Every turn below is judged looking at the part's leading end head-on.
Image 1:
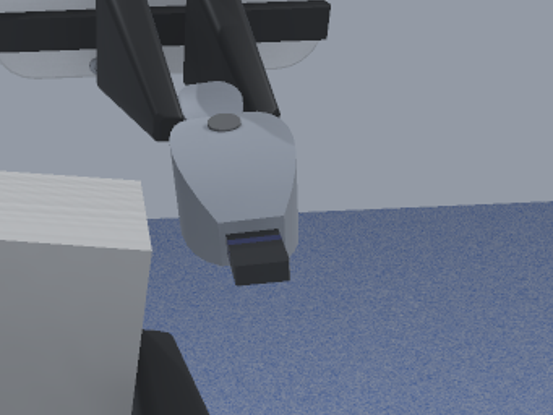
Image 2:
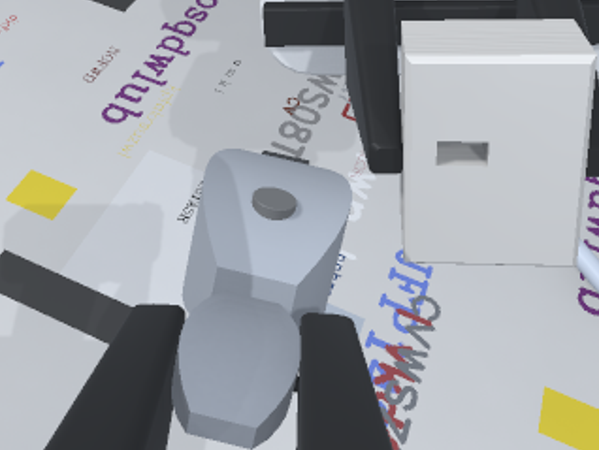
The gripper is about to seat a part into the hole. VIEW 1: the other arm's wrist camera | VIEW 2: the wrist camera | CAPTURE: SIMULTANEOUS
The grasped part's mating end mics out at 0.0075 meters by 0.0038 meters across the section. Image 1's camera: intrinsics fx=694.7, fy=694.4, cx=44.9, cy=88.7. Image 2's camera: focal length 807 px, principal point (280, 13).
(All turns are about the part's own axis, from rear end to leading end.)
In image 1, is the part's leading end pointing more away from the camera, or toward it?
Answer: Toward
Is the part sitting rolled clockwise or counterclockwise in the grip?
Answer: Counterclockwise
